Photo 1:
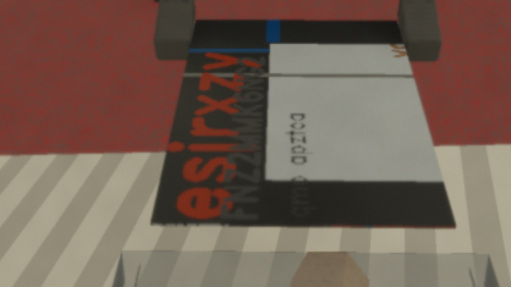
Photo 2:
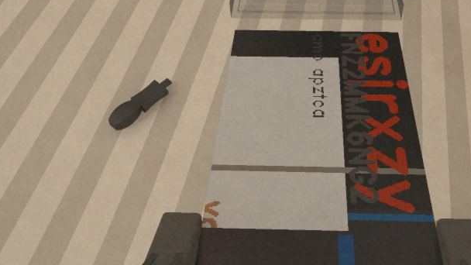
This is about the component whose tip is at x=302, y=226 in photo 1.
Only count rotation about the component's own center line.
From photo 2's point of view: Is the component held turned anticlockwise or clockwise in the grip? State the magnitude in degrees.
0.0°
